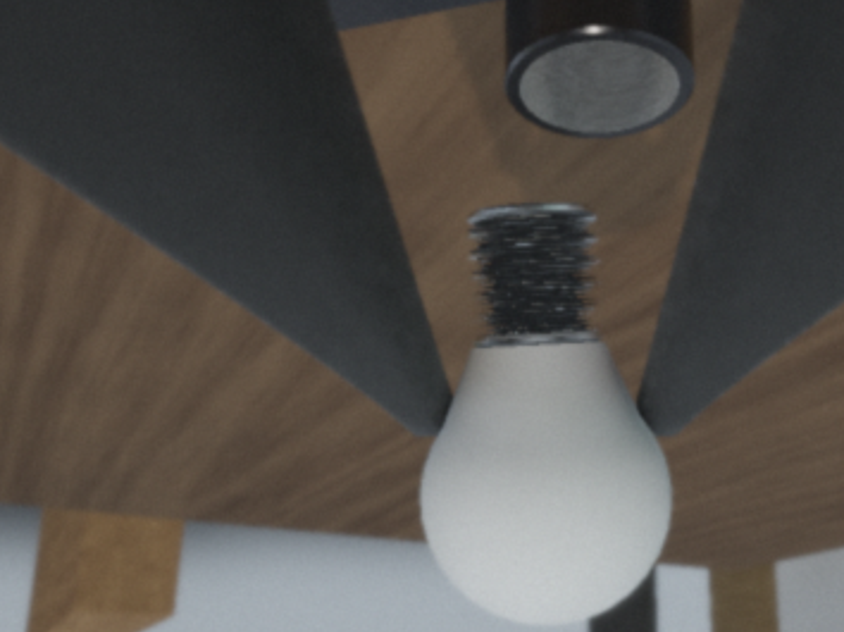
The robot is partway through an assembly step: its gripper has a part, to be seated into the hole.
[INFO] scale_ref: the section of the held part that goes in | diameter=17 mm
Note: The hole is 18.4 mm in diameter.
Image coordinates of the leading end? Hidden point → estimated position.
(531, 210)

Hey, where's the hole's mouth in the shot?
(599, 89)

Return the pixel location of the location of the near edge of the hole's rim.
(601, 40)

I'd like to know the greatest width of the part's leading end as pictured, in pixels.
121 px

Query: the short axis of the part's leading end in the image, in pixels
15 px

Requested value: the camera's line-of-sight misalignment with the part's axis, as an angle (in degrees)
83.1°

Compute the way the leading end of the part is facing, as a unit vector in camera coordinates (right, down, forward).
[-0.05, -1.00, -0.06]

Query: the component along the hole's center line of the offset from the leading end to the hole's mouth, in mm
7.9 mm

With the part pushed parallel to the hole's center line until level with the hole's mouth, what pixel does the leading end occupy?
(531, 155)

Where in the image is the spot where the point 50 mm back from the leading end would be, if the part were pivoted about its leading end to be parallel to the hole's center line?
(528, 610)

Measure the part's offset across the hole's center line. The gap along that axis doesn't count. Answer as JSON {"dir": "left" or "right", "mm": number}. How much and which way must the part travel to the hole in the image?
{"dir": "right", "mm": 8.3}

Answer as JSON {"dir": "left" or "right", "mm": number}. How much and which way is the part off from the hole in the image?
{"dir": "left", "mm": 8.3}

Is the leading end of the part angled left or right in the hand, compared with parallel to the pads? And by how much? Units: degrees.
left, 3.0°

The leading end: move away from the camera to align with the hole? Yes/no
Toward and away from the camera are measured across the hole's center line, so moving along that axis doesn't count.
no

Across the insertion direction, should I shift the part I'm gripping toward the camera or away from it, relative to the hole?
I should shift it toward the camera.

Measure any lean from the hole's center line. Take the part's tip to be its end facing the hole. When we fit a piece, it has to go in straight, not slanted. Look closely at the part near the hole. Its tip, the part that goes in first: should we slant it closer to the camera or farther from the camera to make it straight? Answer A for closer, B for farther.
B

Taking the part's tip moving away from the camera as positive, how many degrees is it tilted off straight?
-20.7°
